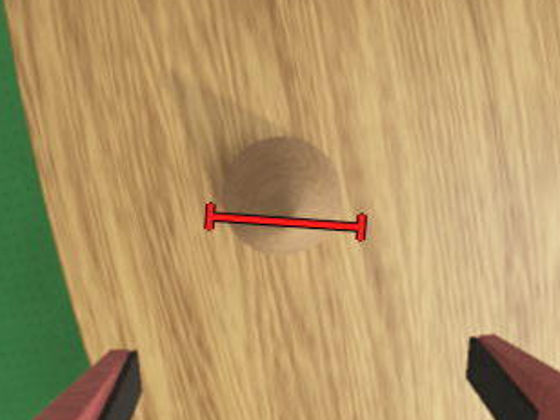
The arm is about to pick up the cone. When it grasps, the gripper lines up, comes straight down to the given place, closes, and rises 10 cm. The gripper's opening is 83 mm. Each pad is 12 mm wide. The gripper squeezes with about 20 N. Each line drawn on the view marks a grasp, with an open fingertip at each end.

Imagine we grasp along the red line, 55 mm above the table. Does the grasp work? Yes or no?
Yes
